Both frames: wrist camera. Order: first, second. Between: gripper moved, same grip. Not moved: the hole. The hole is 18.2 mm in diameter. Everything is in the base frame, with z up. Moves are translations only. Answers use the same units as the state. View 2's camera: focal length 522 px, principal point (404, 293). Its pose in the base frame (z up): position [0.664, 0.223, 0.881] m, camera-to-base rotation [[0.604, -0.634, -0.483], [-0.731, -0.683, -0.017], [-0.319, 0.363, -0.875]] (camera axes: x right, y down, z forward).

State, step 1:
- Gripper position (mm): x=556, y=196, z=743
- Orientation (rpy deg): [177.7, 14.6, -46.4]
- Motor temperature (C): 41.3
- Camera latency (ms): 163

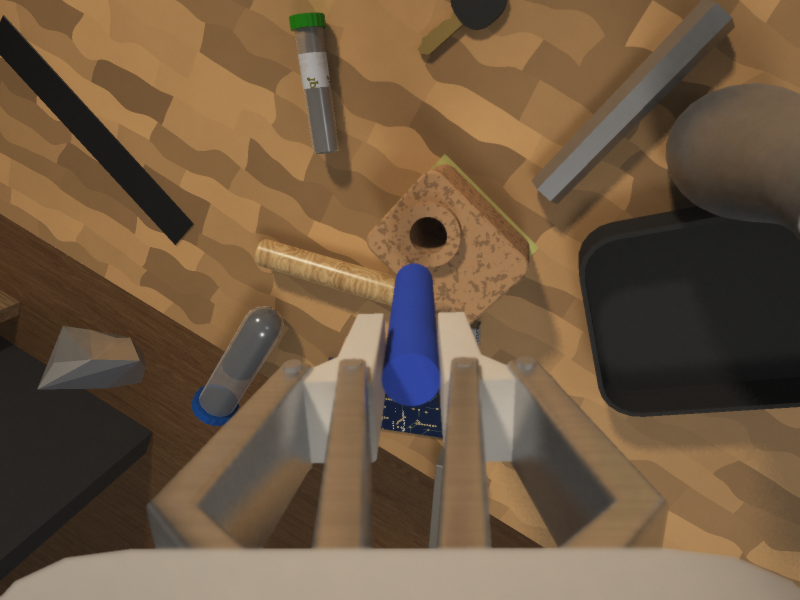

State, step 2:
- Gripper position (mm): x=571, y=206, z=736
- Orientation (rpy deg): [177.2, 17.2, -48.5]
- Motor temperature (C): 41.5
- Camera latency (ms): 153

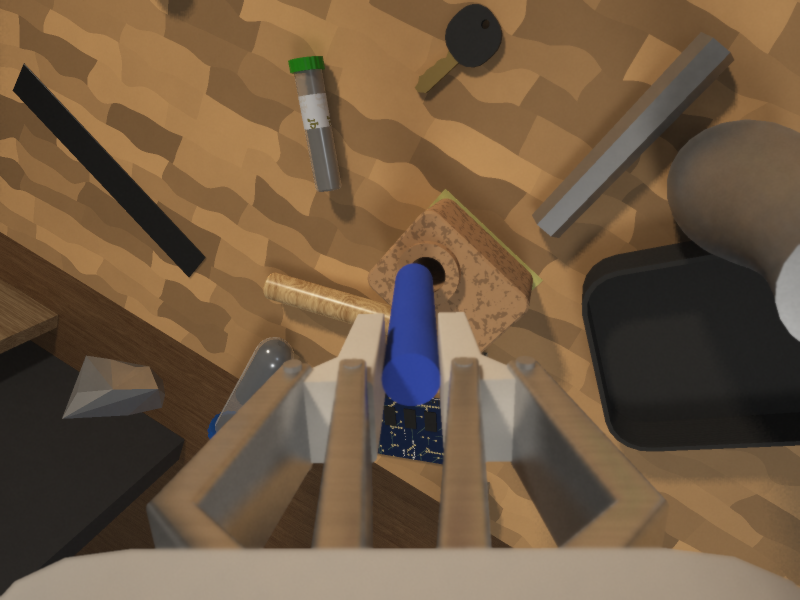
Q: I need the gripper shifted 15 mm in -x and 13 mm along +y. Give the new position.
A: x=556, y=219, z=736
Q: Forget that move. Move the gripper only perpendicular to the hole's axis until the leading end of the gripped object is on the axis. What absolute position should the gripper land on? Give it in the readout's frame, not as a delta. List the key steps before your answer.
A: Now at x=571, y=206, z=736
Move by x=3, y=-3, z=0
x: 571 + 3 = 574
y: 206 - 3 = 203
z: 736 + 0 = 736
=> x=574, y=203, z=736
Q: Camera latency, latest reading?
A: 153 ms
